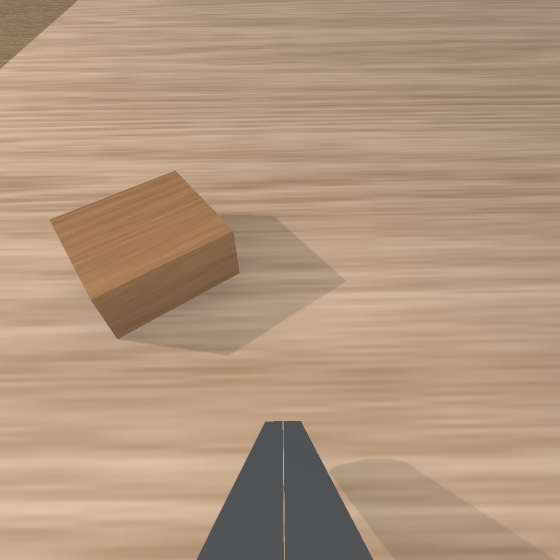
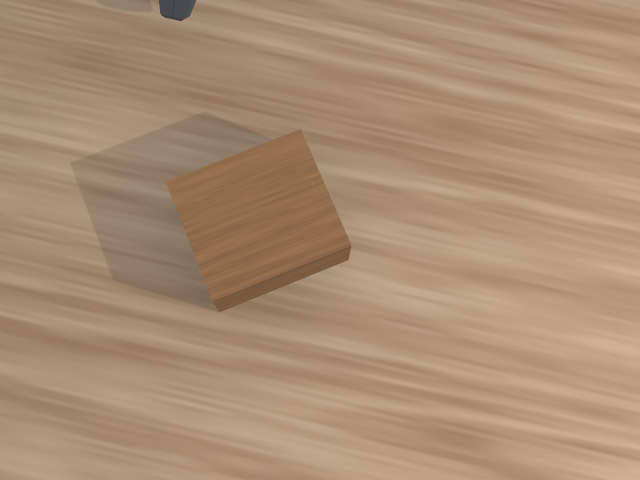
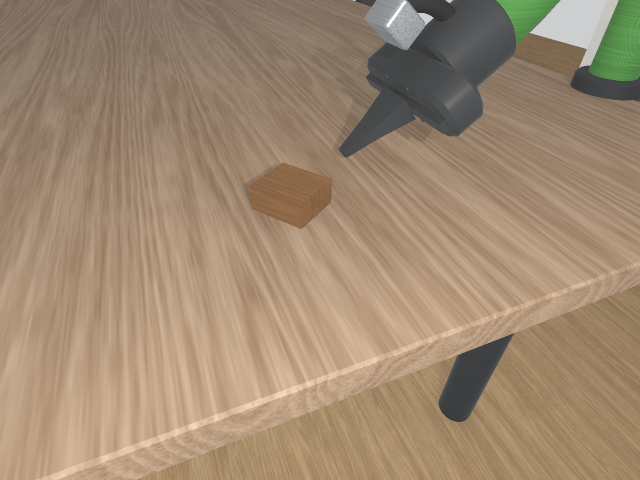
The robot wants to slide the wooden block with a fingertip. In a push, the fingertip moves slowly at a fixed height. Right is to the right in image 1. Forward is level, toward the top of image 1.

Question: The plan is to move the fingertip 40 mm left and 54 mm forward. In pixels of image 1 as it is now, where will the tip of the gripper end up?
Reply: [163, 268]

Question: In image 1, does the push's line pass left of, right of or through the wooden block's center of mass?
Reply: Through it

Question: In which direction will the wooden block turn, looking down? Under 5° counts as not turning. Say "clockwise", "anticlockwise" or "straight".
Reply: straight

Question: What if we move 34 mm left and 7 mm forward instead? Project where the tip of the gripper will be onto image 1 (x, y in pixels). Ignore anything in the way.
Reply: [151, 404]
